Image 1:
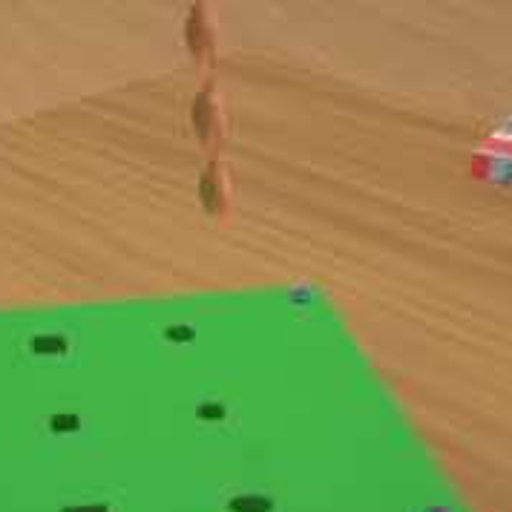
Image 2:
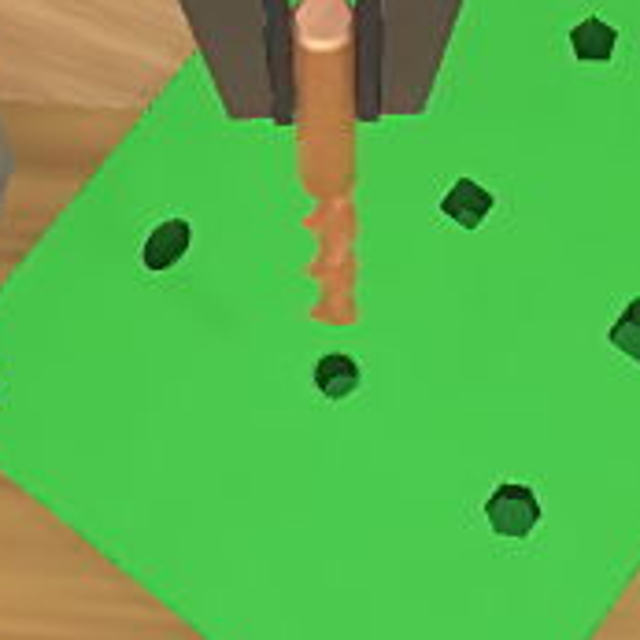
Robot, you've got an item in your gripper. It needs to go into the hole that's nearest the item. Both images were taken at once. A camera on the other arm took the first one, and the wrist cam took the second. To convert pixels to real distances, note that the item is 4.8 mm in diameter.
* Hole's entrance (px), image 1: [211, 409]
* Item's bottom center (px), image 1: [215, 210]
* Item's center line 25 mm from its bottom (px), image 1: [203, 51]
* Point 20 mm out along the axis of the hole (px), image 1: [218, 309]
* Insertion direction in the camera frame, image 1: [0.02, 0.81, 0.58]
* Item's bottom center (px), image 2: [332, 314]
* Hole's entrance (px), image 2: [335, 374]
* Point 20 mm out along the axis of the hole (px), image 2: [323, 344]
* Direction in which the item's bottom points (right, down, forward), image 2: [-0.01, 0.44, 0.90]
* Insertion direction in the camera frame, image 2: [0.05, 0.31, 0.95]
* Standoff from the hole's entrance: 36.7 mm
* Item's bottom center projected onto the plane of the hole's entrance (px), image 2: [353, 374]
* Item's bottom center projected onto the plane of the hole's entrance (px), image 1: [202, 405]
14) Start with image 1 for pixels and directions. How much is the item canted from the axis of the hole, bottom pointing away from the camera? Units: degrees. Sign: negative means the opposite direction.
5
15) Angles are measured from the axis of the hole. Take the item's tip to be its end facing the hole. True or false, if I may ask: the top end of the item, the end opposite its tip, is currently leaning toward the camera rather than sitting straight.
True
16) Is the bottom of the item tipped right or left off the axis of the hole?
Right
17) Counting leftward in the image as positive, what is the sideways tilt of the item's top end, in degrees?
7°
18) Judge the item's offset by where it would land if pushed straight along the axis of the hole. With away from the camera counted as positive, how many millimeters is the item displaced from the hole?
1.2 mm
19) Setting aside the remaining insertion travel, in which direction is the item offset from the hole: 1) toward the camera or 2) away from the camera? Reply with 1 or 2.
2
